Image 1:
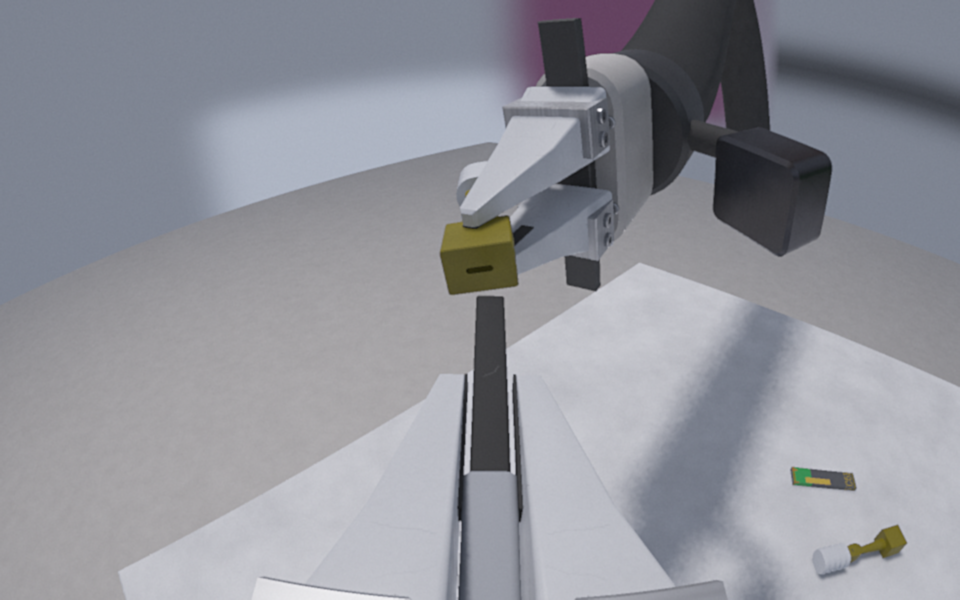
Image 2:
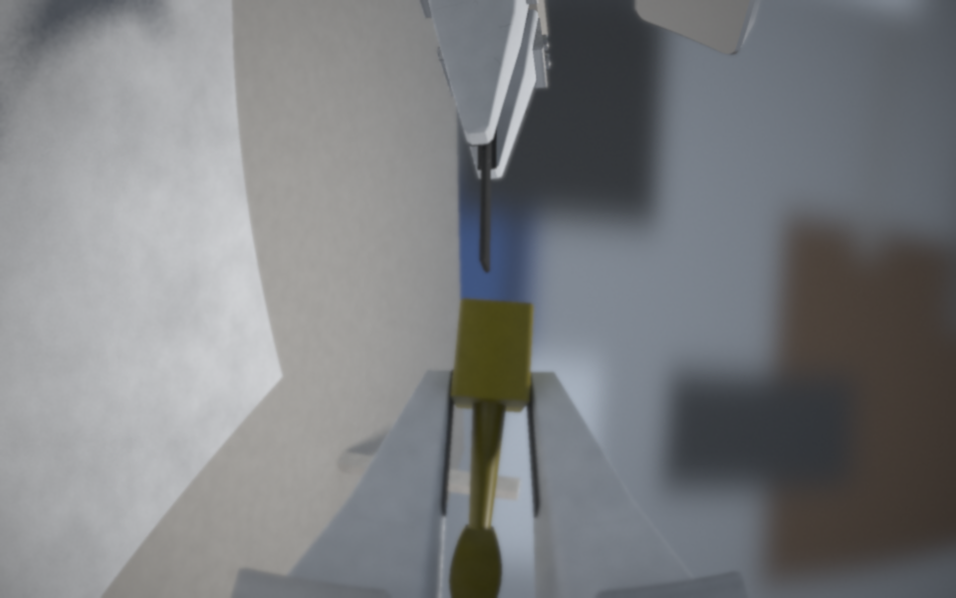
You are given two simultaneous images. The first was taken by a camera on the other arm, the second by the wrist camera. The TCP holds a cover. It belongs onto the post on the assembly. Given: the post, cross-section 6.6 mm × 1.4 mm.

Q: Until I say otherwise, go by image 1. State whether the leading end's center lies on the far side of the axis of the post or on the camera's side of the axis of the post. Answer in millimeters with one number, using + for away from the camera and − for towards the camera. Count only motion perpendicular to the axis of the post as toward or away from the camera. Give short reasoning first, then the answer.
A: Image 1: leading end at (479, 269), post at (490, 297)
Image 2: leading end at (495, 315), post at (484, 266)
Let g be the gap along the axis, d the offset away from image 1's camera, and s the offset to the right in image 1
s ≈ -2.6 mm
In image 1 it looks 6.9 mm out along the axis: 0.58 g - 0.82 d - 0.02 s = 6.9
In image 2 it looks 9.4 mm out along the axis: 0.91 g + 0.07 d - 0.41 s = 9.4
Solving: g = 9.3 mm, d = -1.8 mm
So: -1.8

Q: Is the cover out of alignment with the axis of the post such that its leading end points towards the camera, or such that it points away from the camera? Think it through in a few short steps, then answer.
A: Leading end at (479, 269)
20 mm back along its center line: (480, 236)
If it were straight, that would be at (480, 232)
The difference has a component of 3.7 px away from the camera
At about 3.1 px/mm, that's 3.7 / 3.1 = 1.2 mm
Its tail end leans asin(1.2 / 20) = 3° that way, so its leading end points towards the camera
So: Towards

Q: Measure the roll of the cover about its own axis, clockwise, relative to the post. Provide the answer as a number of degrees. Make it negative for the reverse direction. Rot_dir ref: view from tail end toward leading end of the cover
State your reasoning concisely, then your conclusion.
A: Across its leading end, its midline runs from (443, 274) to (516, 264)
Matched to the post, that would run from (443, 269) to (516, 270)
So it's rolled about 10° clockwise
So: 10
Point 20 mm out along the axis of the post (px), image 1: (490, 254)
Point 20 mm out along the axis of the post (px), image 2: (483, 367)
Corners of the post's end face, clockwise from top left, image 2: (478, 260), (485, 259), (490, 273), (483, 273)
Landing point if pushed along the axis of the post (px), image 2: (496, 271)
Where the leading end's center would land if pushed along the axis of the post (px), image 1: (479, 290)

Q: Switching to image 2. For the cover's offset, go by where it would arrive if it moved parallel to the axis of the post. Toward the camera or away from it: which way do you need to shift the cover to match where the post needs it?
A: Toward

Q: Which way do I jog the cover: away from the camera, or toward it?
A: toward
